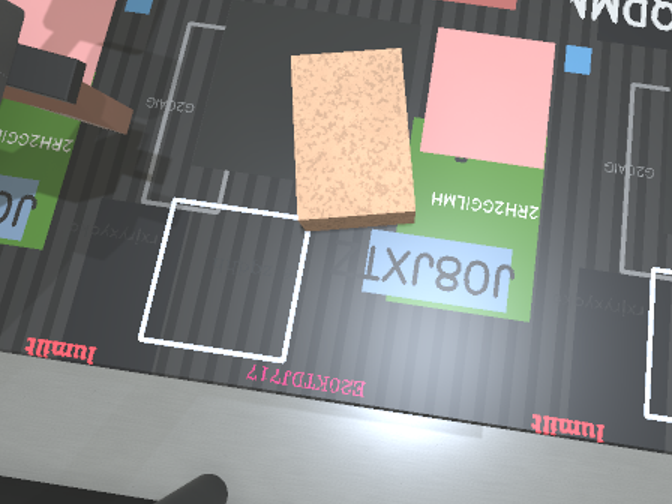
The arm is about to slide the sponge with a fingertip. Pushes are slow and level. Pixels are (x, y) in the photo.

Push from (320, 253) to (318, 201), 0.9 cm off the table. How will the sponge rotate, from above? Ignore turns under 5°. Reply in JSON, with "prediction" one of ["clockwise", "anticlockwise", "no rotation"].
{"prediction": "clockwise"}
